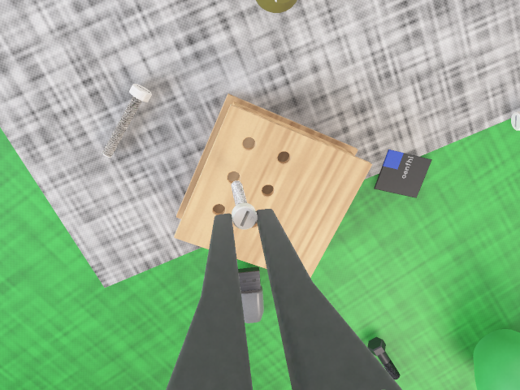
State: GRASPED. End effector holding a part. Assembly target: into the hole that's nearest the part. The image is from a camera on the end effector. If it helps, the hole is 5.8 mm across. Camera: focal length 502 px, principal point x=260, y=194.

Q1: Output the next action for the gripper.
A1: Shift the part 0.7 mm to the left and 1.0 mm toward the viewer. Then guide it straight in.
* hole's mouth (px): x=233, y=177
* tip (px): x=236, y=185
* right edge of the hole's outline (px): x=239, y=176
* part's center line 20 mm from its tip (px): x=240, y=202
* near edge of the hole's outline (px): x=232, y=171
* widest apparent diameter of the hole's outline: 13 px
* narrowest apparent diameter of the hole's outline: 12 px
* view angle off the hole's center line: 21°
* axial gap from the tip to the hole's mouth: 7.5 mm
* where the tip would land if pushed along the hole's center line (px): x=235, y=179
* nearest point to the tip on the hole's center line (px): x=234, y=183
